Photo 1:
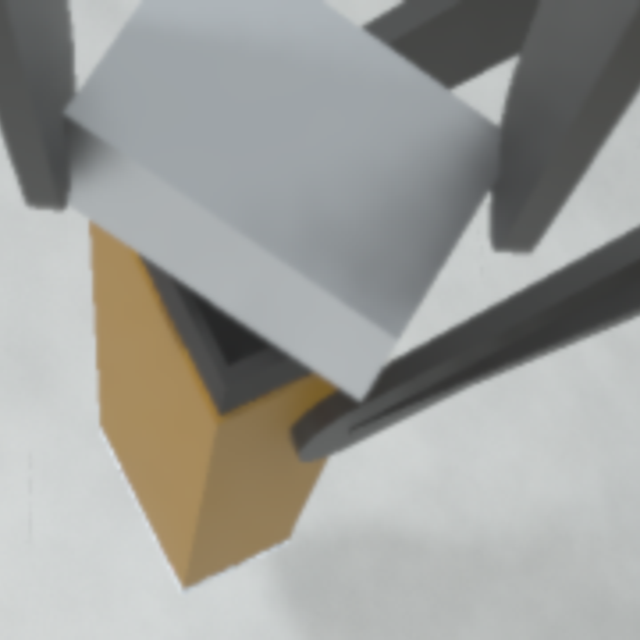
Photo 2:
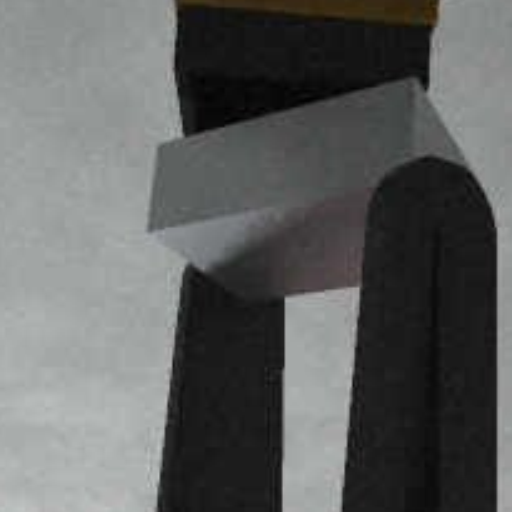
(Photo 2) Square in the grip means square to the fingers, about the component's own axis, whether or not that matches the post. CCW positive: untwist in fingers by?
+26°
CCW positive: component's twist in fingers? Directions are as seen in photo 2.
-26°
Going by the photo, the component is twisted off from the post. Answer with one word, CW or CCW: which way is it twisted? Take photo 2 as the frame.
CCW
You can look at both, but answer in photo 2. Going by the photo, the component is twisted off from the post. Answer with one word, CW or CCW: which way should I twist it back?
CW
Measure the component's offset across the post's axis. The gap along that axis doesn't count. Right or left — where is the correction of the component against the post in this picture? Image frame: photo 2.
Left
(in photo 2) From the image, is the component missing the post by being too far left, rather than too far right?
No
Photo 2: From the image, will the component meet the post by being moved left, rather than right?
Yes
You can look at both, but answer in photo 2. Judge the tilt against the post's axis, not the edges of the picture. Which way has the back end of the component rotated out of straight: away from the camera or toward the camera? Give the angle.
Toward the camera, 6°
